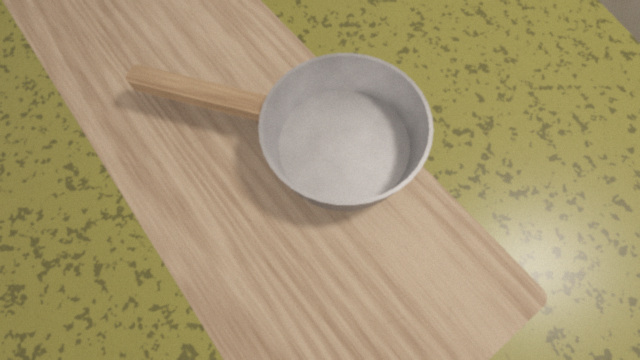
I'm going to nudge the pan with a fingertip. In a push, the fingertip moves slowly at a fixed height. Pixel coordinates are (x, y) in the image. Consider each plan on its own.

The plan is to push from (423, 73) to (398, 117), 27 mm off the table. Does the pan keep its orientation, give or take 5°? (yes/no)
no

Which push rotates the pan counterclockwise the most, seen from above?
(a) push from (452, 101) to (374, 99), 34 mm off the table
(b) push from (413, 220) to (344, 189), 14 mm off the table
(a)

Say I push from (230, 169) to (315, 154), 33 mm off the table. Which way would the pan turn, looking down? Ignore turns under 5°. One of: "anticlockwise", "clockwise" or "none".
anticlockwise

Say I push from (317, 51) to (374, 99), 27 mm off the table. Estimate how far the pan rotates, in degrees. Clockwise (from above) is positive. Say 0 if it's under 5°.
29

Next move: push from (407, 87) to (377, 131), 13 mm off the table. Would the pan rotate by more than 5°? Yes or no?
Yes

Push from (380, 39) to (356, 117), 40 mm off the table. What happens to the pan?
It slides, and turns clockwise by about 15° (seen from above).
